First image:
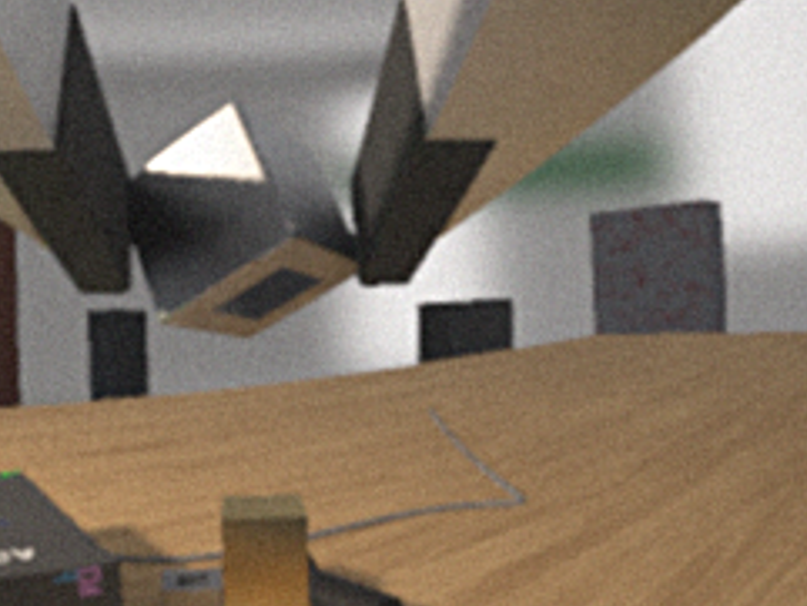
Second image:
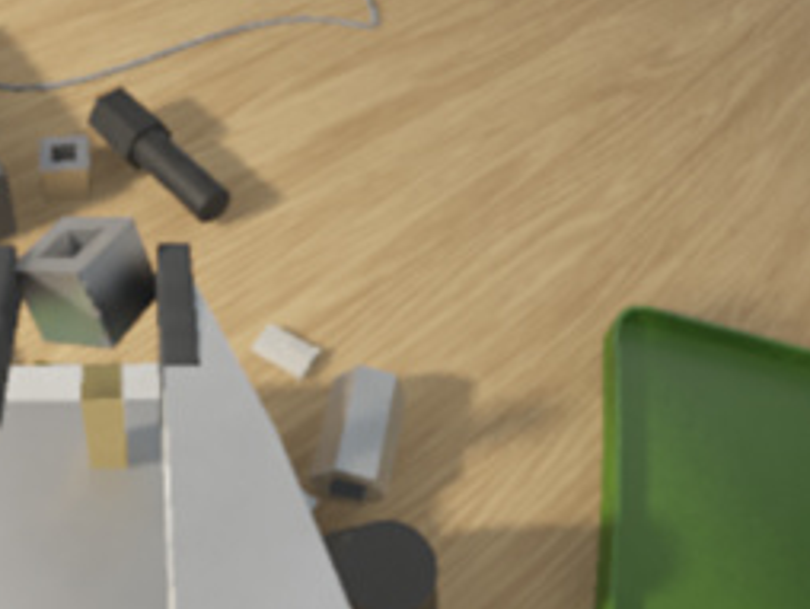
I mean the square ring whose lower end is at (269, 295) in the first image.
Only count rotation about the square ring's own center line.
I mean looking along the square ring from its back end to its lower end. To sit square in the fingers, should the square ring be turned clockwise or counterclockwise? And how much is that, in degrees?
34 degrees counterclockwise

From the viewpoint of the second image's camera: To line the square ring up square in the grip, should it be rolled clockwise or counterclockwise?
Counterclockwise

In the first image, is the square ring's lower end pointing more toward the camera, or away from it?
Toward

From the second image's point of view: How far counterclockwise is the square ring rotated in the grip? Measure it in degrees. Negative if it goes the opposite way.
-34

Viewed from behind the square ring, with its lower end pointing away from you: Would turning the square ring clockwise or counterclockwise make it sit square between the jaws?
Counterclockwise
